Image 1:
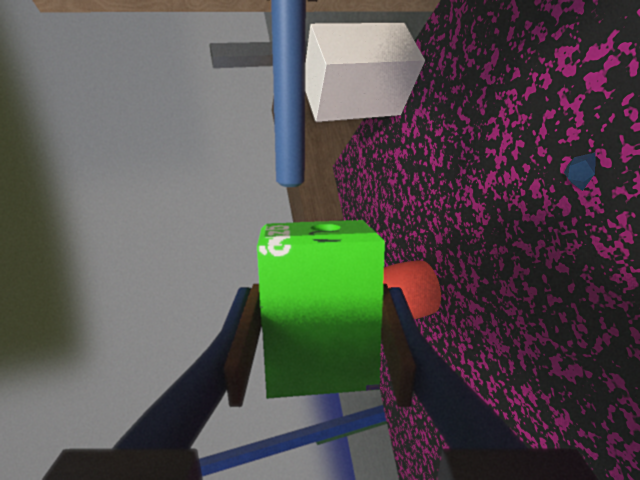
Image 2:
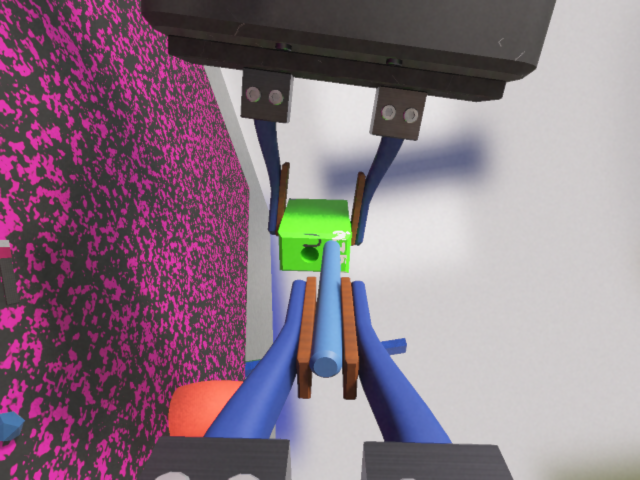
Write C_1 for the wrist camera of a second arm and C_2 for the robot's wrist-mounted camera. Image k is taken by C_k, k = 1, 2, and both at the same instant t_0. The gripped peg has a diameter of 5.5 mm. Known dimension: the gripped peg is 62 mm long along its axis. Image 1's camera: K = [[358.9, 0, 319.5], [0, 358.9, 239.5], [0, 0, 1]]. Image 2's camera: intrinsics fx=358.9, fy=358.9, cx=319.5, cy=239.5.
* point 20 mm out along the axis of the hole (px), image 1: [324, 136]
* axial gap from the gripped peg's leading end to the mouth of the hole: 10.9 mm
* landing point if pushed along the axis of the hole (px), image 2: [331, 233]
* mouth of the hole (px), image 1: [325, 227]
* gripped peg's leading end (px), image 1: [290, 184]
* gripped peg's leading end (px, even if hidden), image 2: [331, 247]
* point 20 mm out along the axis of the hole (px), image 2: [306, 284]
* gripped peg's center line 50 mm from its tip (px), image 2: [327, 329]
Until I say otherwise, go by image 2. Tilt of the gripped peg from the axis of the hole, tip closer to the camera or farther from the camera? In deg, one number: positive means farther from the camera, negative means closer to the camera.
+8
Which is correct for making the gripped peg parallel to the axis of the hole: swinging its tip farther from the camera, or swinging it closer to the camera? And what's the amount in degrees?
closer, 8 degrees
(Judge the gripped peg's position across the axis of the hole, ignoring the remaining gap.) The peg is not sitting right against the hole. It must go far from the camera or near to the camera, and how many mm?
Far from the camera, by 9.1 mm.
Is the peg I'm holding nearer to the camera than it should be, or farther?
It's nearer than it should be.
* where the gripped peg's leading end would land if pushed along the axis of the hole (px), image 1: [292, 238]
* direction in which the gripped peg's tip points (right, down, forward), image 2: [0.05, -0.30, 0.95]
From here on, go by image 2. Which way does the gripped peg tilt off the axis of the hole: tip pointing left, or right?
right
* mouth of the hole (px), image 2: [309, 254]
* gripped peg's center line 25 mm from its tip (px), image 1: [289, 37]
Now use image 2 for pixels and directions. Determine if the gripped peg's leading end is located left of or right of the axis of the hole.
right
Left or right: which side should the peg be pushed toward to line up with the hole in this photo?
left
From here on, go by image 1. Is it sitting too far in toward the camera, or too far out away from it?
Too far in toward the camera
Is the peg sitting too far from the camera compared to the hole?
No
